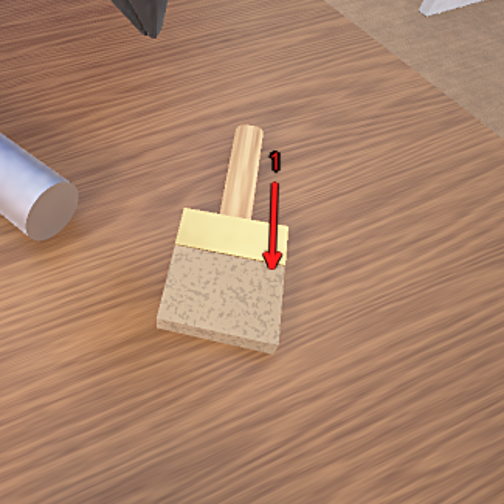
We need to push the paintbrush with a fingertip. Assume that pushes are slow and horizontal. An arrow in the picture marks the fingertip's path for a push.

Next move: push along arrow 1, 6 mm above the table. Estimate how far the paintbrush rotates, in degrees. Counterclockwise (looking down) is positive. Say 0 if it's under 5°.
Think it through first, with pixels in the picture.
The push goes from (274, 184) to (271, 266).
In the picture, it goes mostly down.
The center of mass is at (231, 238).
The push's line passes right of the center of mass.
Pushing down, right of the center of mass, turns it clockwise.
Answer: -24
